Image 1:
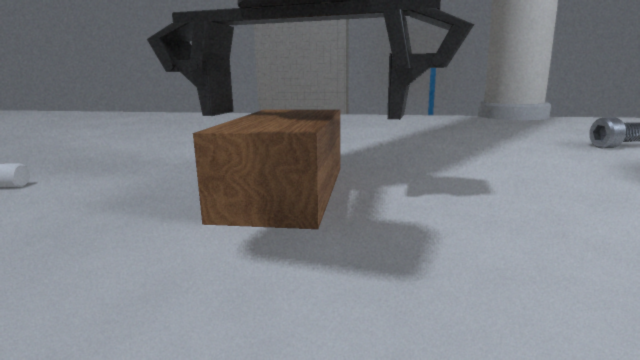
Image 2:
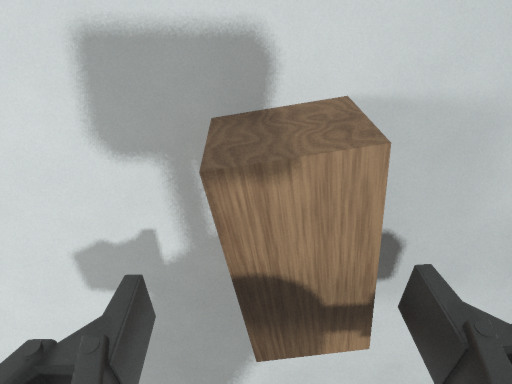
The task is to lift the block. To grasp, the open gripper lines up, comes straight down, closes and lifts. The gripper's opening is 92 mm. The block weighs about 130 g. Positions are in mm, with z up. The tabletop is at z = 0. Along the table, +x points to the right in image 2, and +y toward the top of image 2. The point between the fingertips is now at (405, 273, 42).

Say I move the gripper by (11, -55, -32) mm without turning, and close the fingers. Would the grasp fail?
No

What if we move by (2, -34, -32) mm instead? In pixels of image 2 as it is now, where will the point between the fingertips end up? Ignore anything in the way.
(274, 282)

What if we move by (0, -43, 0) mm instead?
(274, 354)

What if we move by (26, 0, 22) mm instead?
(372, 350)
